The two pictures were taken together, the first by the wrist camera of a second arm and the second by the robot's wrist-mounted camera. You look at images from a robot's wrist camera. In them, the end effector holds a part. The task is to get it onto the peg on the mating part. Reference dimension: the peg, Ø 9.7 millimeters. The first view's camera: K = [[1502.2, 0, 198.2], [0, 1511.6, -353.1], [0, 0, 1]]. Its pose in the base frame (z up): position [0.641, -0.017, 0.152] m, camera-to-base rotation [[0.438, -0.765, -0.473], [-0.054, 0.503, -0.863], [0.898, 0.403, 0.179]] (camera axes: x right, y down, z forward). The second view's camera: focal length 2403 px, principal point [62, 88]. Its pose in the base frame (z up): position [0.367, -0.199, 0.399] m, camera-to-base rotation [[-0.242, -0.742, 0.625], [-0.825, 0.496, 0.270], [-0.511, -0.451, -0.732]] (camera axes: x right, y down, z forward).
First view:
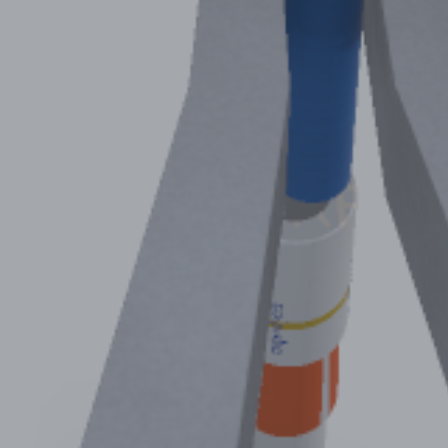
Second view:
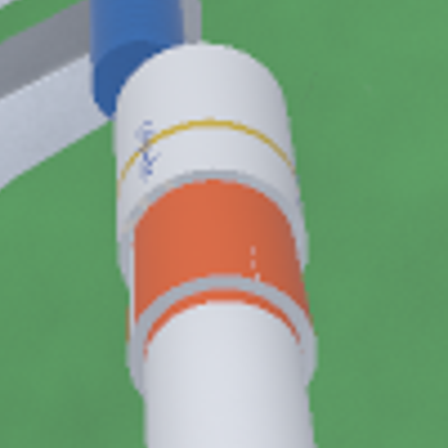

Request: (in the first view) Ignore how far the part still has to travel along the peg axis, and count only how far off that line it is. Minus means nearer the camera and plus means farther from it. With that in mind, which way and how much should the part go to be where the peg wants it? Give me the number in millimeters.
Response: -5.3 mm
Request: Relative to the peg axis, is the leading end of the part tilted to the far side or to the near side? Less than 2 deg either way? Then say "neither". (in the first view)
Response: neither
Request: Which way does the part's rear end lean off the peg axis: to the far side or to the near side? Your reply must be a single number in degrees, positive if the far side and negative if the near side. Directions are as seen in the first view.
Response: 0
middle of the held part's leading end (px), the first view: [292, 187]
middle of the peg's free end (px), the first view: [310, 169]
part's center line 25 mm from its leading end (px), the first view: [286, 315]
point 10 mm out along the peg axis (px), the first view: [307, 225]
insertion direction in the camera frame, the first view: [0.00, -0.86, -0.50]
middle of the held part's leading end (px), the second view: [200, 118]
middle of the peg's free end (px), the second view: [139, 84]
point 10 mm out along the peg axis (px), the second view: [142, 133]
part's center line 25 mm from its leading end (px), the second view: [213, 258]
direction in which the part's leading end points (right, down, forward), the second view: [0.01, -0.47, 0.88]
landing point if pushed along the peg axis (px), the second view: [196, 71]
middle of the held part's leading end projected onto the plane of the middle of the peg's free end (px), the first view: [294, 132]
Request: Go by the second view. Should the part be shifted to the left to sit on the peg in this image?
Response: Yes
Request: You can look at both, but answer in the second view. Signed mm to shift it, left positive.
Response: 5.6 mm
